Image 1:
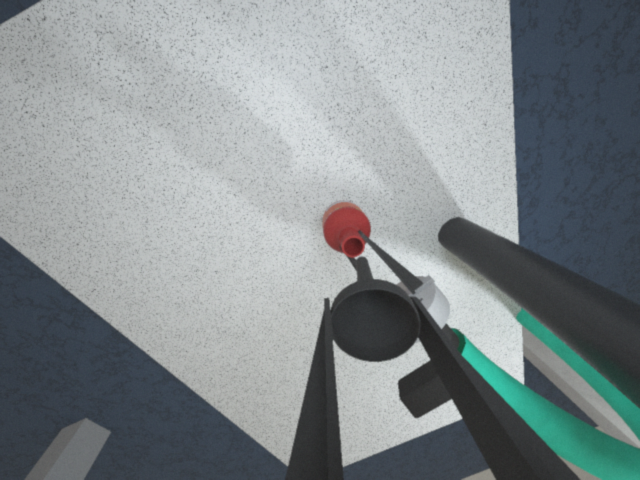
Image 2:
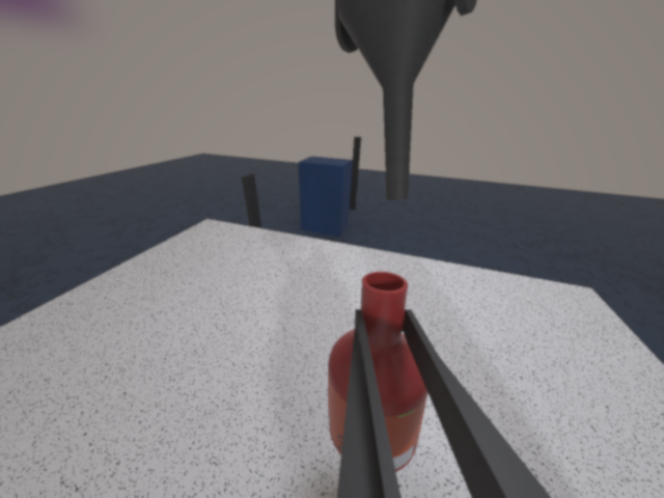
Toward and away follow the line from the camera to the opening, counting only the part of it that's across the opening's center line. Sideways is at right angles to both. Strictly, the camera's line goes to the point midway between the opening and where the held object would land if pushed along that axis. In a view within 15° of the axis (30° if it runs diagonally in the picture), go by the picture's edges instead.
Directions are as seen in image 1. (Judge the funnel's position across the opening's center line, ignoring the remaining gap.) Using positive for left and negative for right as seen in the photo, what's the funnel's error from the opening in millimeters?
-2 mm

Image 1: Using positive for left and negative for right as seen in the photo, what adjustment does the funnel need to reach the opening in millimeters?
+2 mm

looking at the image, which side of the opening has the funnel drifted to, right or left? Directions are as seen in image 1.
right

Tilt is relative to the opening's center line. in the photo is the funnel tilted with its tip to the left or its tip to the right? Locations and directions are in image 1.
right

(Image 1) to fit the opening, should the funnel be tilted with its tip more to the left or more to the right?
left

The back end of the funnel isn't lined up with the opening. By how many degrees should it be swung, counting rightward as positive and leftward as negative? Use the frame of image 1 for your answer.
+5°

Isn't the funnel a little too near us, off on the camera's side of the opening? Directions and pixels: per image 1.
Yes

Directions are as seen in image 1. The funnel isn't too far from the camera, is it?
No, it isn't.

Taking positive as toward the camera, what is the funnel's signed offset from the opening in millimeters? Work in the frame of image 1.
+2 mm
